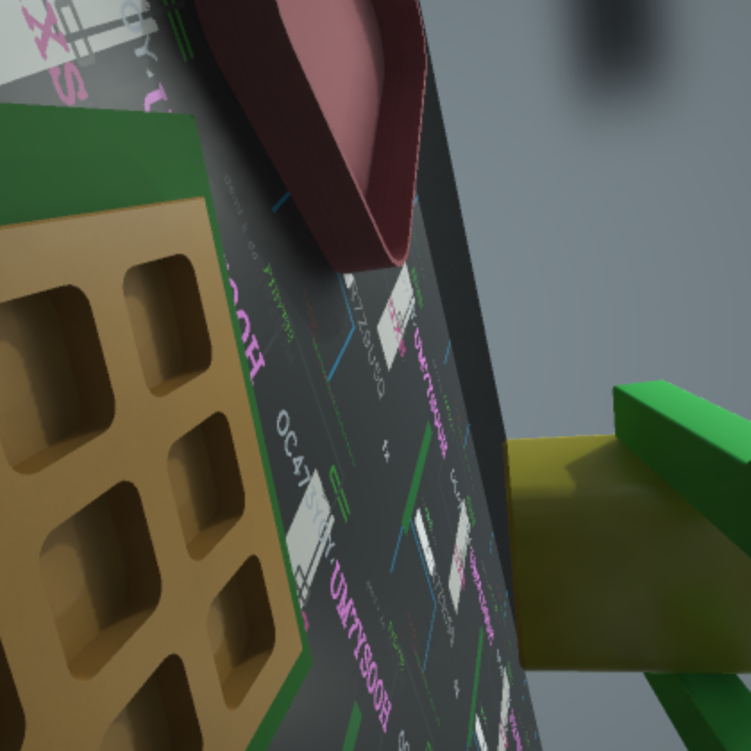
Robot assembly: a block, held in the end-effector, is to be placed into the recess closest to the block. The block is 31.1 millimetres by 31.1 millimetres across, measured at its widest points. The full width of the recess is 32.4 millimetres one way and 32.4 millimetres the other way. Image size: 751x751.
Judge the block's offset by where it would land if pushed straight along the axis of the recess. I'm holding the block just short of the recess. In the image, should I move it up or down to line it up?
down
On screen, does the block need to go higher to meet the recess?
No
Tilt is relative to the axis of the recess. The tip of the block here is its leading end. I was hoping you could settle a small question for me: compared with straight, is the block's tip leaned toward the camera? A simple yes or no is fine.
Yes
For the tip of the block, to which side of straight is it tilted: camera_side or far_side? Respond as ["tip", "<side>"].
["tip", "camera_side"]
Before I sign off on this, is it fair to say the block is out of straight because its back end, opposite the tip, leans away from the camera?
Yes
